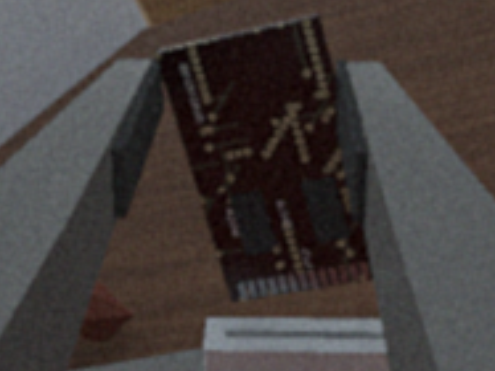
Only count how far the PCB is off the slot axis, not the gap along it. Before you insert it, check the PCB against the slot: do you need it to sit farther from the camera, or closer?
Closer

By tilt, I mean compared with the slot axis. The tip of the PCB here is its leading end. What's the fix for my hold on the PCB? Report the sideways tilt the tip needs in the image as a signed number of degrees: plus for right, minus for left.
-16°

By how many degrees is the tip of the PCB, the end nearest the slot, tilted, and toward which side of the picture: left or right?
16° to the right

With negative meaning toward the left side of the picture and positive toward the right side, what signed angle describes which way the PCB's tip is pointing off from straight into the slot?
+16°

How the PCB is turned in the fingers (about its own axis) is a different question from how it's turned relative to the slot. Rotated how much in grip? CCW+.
-7°

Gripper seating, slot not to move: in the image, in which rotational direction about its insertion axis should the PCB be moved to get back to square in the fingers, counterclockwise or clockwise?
Counterclockwise

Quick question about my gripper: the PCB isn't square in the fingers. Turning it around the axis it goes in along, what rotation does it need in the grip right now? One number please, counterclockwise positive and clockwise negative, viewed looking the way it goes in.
7°

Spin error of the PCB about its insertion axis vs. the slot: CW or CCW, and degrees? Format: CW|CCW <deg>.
CW 7

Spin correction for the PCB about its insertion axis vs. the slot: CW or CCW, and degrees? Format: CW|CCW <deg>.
CCW 7

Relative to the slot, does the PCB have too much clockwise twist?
Yes.
